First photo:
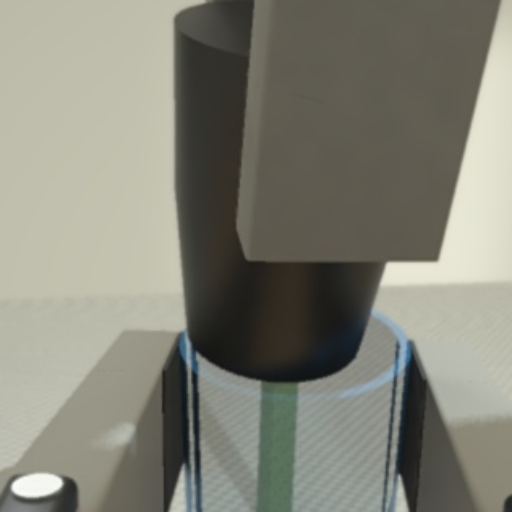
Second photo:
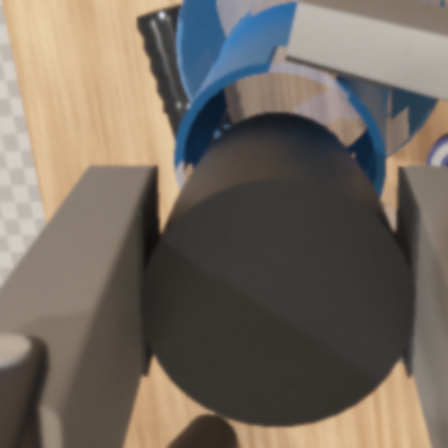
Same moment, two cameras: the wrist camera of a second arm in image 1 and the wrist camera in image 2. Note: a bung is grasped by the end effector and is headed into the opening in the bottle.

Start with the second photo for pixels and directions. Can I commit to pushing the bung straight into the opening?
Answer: Not yet. Tilt the bung's tail end 4.8 degrees left and 5.0 degrees farther from the camera, pivoting on its leading end. Move the bung 0.9 mm left and 3.3 mm closer to the camera. Then guide it straight in.
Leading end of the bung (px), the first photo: (273, 332)
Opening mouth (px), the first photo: (295, 341)
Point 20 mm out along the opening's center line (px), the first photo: (298, 218)
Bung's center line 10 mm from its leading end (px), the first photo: (280, 275)
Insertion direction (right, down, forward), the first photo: [-0.02, 0.89, 0.45]
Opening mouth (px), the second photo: (278, 166)
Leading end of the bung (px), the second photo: (278, 189)
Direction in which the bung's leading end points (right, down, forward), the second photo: [0.00, -0.31, 0.95]
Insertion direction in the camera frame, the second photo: [0.10, -0.37, 0.93]
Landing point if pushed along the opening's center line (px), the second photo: (279, 185)
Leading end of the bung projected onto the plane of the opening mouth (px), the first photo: (273, 342)
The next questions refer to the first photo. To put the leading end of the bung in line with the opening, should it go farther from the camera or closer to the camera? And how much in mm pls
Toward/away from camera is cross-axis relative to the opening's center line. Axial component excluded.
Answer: Farther, 0.7 mm
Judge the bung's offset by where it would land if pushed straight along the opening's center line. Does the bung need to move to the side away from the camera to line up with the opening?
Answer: Yes
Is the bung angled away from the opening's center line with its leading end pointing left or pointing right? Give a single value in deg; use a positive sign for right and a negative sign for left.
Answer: -4.8
